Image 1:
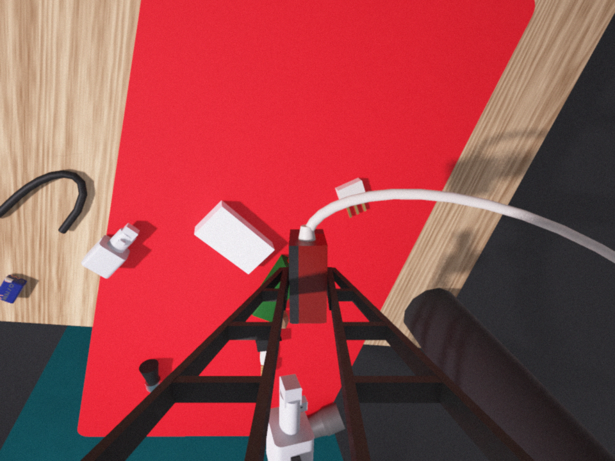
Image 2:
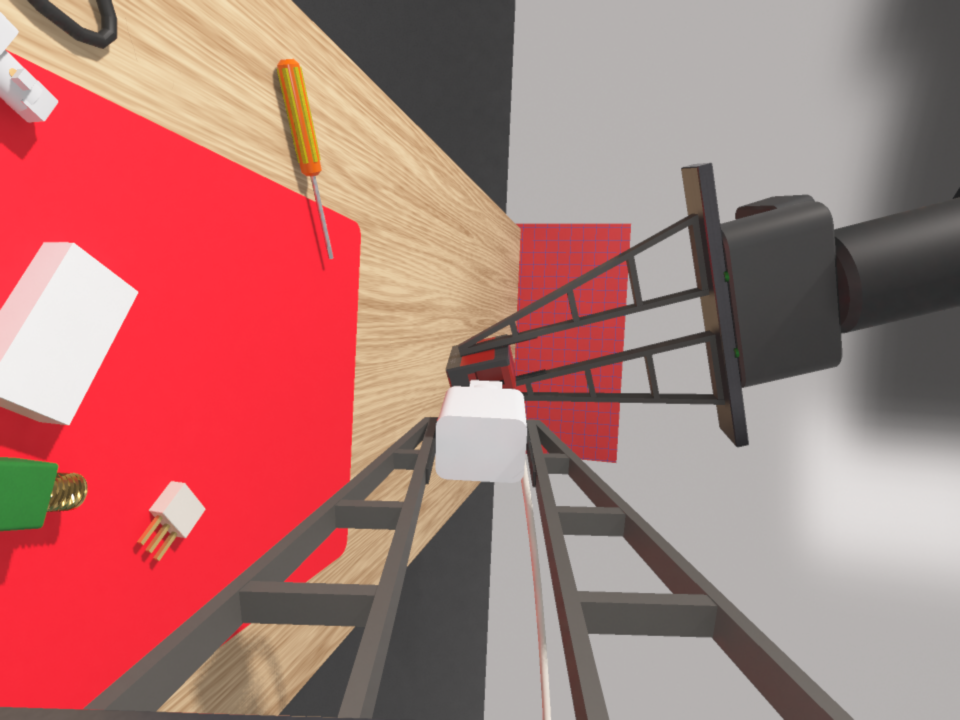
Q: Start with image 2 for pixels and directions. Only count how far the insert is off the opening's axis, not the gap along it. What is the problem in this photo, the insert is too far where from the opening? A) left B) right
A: A
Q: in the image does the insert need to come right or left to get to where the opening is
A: right
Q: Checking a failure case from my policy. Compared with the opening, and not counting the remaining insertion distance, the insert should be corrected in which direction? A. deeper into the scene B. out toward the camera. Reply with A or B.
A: A
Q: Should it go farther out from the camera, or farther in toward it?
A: Farther out from the camera, 8.1 mm.
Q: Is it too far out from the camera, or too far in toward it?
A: Too far in toward the camera, 8.1 mm.
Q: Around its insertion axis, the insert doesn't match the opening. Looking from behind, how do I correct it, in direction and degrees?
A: Counter-clockwise by 16°
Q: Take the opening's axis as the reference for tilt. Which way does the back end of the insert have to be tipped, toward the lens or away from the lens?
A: Away from the lens
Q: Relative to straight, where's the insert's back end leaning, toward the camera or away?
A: It's leaning toward the camera.
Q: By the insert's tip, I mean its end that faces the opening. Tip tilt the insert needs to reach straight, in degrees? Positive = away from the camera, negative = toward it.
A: -2°
